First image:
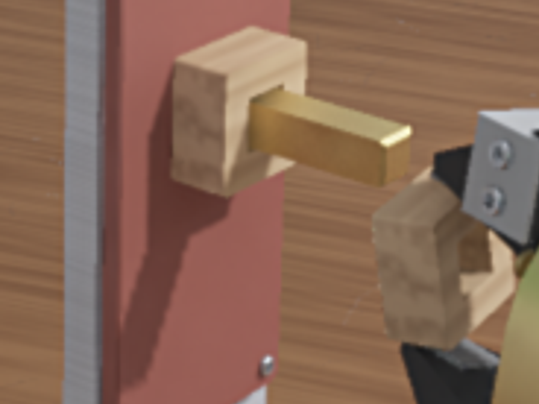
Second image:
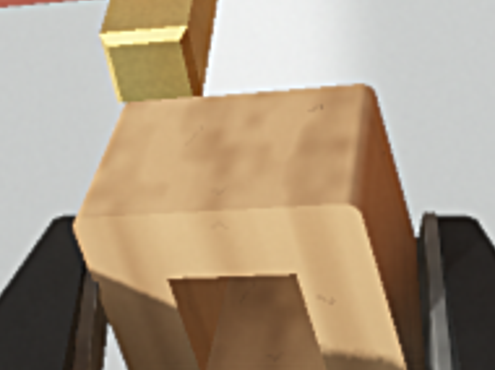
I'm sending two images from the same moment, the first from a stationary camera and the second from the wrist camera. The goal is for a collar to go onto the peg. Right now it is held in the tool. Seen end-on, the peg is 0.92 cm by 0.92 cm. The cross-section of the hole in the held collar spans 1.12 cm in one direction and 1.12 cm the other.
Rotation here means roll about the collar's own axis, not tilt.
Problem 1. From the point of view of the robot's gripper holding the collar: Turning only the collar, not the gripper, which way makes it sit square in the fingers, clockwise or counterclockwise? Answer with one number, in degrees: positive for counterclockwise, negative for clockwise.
-15
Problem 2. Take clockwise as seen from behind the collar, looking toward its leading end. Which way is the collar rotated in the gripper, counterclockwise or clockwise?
counterclockwise
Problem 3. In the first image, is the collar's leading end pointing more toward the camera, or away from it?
away
